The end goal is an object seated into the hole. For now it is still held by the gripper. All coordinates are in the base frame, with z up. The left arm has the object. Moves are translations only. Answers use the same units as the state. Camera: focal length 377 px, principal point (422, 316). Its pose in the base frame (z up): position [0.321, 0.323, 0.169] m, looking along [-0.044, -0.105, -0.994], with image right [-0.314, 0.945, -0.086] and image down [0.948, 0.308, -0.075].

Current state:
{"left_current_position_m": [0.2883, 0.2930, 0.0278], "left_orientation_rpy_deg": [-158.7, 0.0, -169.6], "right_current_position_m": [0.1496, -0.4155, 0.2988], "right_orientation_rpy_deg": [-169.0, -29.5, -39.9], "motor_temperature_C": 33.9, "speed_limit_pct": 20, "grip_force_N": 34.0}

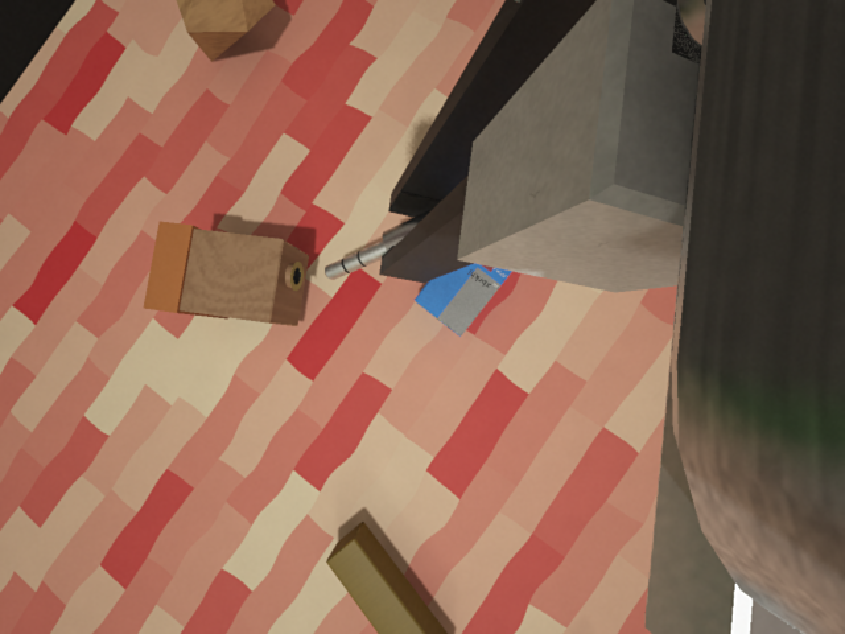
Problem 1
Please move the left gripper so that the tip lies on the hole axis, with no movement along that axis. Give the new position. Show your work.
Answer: Now at [0.2883, 0.2930, 0.0278]
Move by [0.0026, 0.0005, -0.0003]
x: 0.2883 + 0.0026 = 0.2909
y: 0.2930 + 0.0005 = 0.2935
z: 0.0278 - 0.0003 = 0.0275
Final answer: [0.2909, 0.2935, 0.0275]

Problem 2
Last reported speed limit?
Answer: 20%
